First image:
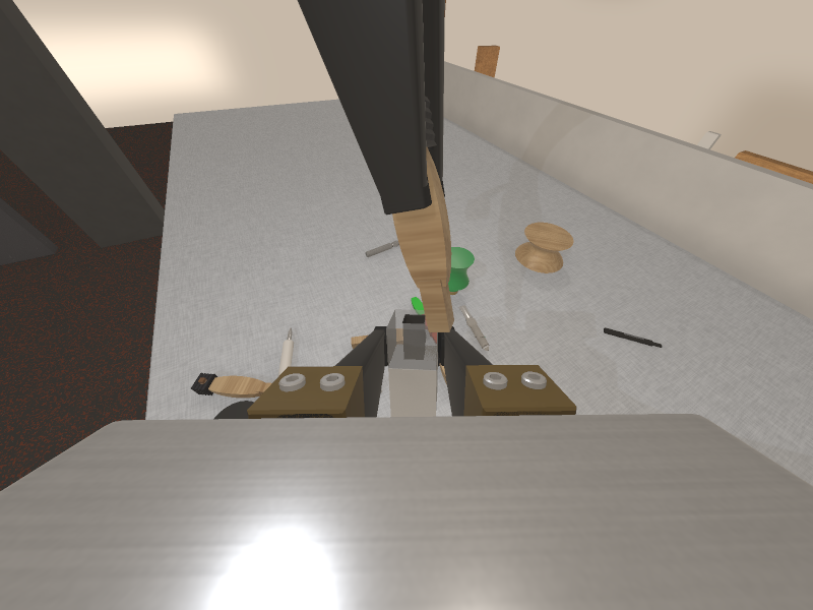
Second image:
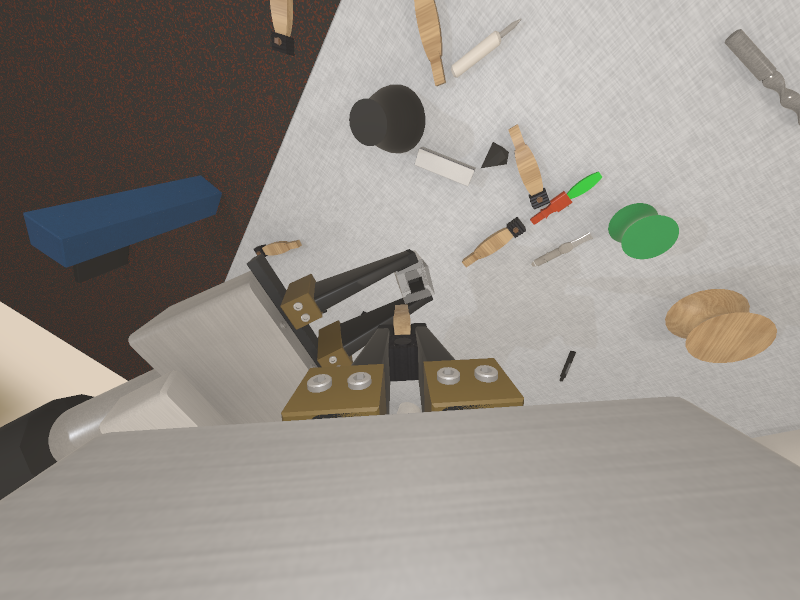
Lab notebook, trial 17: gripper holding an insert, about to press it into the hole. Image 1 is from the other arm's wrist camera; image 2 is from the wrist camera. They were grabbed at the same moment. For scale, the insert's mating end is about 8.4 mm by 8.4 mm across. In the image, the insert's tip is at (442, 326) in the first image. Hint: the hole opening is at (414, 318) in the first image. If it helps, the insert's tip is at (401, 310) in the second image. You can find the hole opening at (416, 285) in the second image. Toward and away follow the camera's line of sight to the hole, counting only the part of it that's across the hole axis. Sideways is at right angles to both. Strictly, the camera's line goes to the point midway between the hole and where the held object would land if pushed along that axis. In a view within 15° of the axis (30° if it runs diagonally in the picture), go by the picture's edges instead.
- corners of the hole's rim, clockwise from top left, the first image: (405, 314), (425, 315), (423, 323), (402, 322)
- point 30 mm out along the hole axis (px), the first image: (413, 253)
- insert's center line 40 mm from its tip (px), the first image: (422, 225)
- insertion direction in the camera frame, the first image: [0.01, 0.94, 0.34]
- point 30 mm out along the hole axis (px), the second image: (426, 303)
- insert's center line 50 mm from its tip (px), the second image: (402, 339)
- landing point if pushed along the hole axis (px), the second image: (400, 308)
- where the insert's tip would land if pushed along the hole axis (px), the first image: (441, 335)

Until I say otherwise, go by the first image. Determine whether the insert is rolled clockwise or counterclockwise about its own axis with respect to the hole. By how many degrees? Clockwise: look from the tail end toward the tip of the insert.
clockwise, 14 degrees

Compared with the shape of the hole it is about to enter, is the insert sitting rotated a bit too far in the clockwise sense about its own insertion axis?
Yes

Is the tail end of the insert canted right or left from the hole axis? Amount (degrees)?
left, 11 degrees

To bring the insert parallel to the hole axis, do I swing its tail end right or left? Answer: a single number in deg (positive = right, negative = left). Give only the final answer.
11

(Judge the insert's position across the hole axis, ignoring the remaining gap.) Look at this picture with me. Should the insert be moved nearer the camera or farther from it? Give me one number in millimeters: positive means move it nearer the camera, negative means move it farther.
-15.4 mm

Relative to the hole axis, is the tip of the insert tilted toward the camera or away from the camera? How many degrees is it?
away, 4 degrees

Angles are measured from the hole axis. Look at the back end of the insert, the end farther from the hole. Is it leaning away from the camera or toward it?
Toward it

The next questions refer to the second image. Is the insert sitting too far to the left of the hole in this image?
Yes
